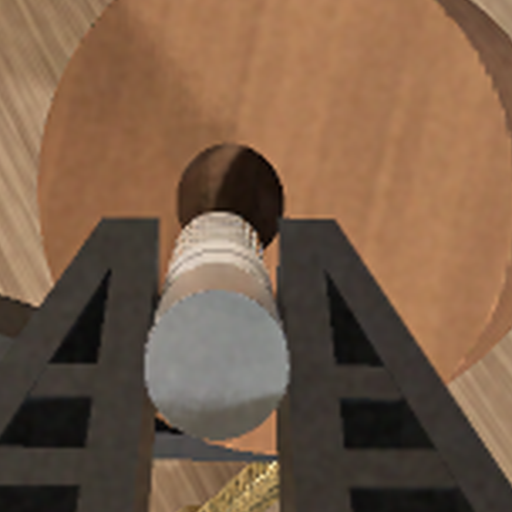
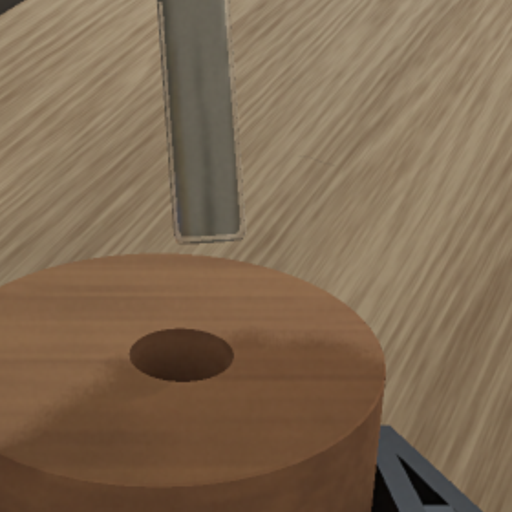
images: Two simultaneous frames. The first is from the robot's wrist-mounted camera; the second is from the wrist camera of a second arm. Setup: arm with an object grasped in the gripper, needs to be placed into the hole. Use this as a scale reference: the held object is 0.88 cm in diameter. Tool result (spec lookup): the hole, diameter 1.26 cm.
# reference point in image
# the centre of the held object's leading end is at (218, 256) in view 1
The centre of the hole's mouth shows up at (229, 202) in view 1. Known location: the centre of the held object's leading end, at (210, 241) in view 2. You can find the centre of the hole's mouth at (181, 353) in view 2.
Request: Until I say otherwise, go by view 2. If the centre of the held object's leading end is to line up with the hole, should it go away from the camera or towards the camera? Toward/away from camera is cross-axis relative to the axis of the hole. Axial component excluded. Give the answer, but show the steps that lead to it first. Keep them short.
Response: View 2: tip at (210, 241), hole at (181, 353)
View 1: tip at (218, 256), hole at (229, 202)
Let g be the gap along the axis, d the offset away from view 2's camera, and s the offset to the right in view 2
s ≈ 3.2 mm
In view 2 it looks 13.3 mm out along the axis: 0.86 g + 0.5 d - 0.01 s = 13.3
In view 1 it looks 1.9 mm out along the axis: 0.35 g - 0.84 d + 0.42 s = 1.9
Solving: g = 12.8 mm, d = 4.7 mm
=> towards

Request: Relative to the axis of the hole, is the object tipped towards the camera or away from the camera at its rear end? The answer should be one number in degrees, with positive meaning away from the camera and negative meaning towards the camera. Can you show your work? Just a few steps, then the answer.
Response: If it were straight, the object would be seen about 68° from end-on
It's seen about 88° from end-on
Its rear end leans 88 - 68 = 20° away from the camera, so its tip points towards the camera
=> +20

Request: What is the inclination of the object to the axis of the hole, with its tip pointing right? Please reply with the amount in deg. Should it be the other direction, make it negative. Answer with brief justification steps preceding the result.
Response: Tip at (210, 241)
20 mm back along its center line: (198, 75)
If it were straight, that would be at (214, 75)
The difference has a component of 15.2 px left
At about 8.64 px/mm, that's 15.2 / 8.64 = 1.8 mm
Its rear end leans asin(1.8 / 20) = 5° that way, so its tip points right
=> +5

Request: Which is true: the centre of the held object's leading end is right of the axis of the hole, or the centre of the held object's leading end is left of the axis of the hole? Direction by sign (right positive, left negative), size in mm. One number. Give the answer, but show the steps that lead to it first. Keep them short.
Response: Tip at (210, 241), hole at (181, 353)
Gap along the axis ≈ 12.7 mm
Pushed straight in, it lands at (208, 335)
Its miss has a component of 26.4 px right
Scale that way ≈ 8.16 px/mm
Offset = 26.4 / 8.16 = 3.2 mm
=> +3.2

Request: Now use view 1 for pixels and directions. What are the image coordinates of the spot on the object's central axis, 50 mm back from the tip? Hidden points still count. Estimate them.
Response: (217, 339)

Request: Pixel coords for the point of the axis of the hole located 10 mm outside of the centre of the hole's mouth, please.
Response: (195, 208)

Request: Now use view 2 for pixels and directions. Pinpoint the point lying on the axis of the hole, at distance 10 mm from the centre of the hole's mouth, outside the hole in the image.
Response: (182, 277)

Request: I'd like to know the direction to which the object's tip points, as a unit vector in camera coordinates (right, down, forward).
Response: [0.07, 1.00, 0.00]

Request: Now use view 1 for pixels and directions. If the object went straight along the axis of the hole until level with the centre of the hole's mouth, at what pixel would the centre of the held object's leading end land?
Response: (260, 246)
